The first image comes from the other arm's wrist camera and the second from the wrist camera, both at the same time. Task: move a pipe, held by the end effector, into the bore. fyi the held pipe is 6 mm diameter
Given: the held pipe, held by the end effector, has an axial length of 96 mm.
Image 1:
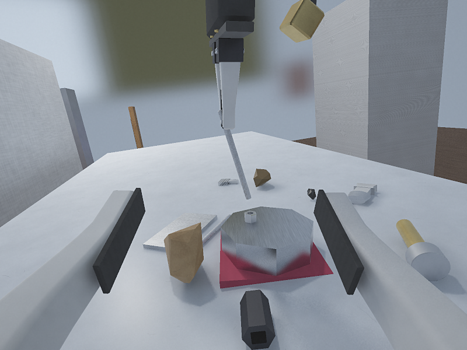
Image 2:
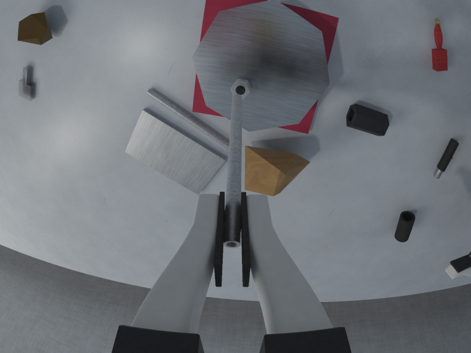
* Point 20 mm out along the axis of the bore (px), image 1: (249, 195)
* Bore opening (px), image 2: (240, 90)
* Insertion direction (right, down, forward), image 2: [0.10, -0.54, 0.83]
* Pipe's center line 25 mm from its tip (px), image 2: (236, 121)
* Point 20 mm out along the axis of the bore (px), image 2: (237, 97)
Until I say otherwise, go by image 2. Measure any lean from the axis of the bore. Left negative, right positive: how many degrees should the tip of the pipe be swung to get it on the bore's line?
5°
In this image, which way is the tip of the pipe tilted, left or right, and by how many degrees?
Left, 5 degrees
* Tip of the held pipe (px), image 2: (237, 98)
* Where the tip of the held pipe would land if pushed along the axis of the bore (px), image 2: (239, 91)
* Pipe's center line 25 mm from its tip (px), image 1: (242, 177)
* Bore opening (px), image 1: (250, 213)
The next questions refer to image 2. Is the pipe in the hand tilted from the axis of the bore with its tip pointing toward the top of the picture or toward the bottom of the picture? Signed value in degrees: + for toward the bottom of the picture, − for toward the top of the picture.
-15
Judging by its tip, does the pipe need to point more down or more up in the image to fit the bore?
down
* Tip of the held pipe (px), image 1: (248, 197)
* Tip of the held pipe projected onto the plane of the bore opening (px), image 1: (249, 213)
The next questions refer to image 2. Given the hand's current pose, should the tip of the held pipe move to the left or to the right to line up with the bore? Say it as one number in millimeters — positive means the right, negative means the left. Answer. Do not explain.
+0.4
